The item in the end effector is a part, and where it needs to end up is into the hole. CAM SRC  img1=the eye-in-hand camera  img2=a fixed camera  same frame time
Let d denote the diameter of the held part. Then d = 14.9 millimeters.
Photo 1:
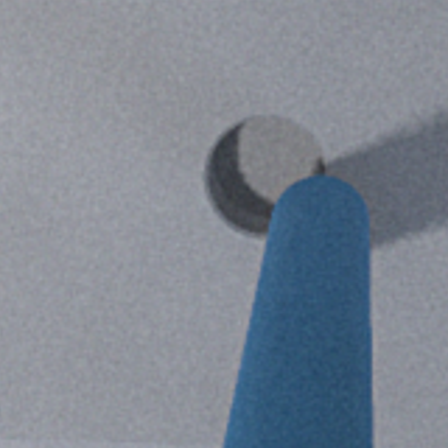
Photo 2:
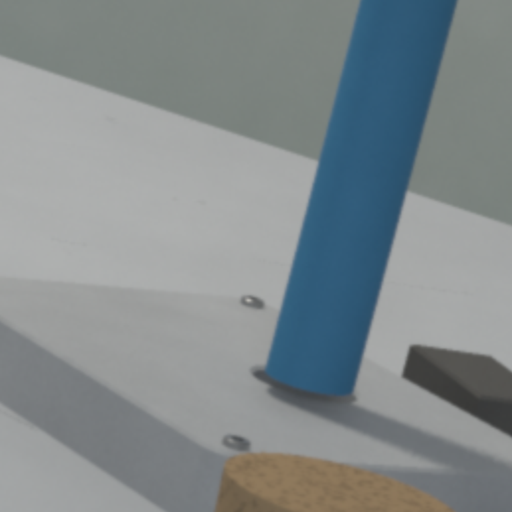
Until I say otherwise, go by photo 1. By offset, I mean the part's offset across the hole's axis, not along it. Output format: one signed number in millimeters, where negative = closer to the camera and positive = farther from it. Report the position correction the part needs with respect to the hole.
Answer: -4.9
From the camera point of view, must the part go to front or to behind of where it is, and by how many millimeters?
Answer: To front, 4.9 mm
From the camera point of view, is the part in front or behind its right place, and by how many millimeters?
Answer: Behind, 4.9 mm
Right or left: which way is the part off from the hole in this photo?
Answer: It's off to the right.
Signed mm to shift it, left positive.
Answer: 9.2 mm
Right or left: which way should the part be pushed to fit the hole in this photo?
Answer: It should be pushed to the left.
